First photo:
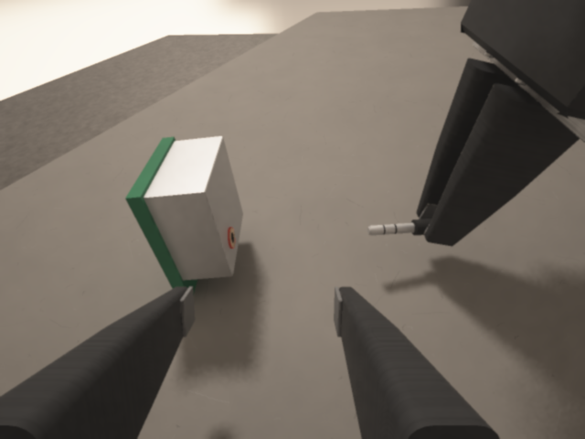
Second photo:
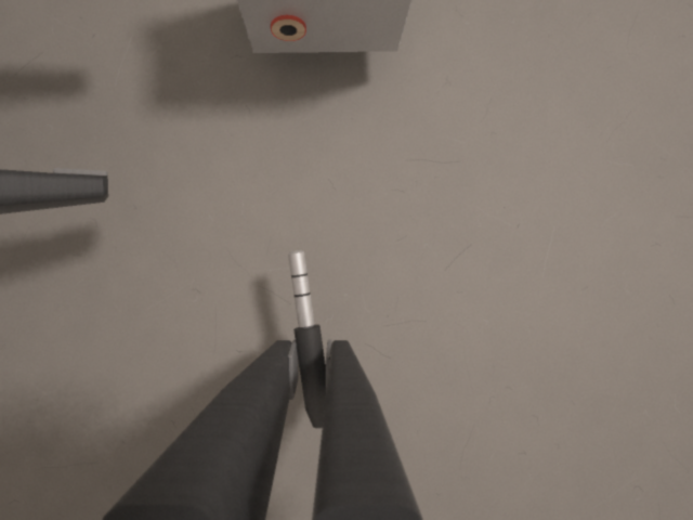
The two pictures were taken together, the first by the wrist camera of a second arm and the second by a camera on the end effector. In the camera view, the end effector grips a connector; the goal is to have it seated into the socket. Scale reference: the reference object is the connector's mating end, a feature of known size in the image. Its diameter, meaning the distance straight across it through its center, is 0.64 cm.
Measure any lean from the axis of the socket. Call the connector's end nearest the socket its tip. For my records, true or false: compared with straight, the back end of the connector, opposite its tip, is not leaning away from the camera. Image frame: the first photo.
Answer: False
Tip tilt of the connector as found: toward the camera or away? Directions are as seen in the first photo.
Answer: As found, the tip is tilted 9.0° toward the camera.
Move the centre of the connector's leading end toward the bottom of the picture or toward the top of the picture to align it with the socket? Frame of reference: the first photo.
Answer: up
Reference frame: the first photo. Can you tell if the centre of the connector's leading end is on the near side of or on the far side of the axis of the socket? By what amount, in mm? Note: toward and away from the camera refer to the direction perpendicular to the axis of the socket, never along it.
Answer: far side, 3 mm
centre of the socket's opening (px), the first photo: [232, 237]
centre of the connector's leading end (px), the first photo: [368, 230]
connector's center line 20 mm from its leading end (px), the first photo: [398, 228]
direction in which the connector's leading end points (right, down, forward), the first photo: [-0.99, 0.06, -0.09]
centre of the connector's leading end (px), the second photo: [295, 250]
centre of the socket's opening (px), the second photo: [288, 30]
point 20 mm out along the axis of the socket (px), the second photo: [290, 79]
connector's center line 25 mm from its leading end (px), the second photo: [305, 314]
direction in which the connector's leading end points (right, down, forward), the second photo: [-0.14, -0.99, -0.04]
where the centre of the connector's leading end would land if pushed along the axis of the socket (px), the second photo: [289, 36]
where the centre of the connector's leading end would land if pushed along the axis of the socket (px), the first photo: [233, 242]
